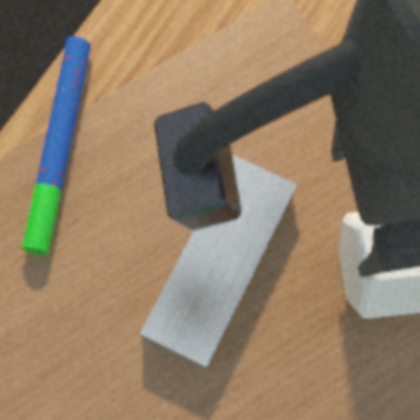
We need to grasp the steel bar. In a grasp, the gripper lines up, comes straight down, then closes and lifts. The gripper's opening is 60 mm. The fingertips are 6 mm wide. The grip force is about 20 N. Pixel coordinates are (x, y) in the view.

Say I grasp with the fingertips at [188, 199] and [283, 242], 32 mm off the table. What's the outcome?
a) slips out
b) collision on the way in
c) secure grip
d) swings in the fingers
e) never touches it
e
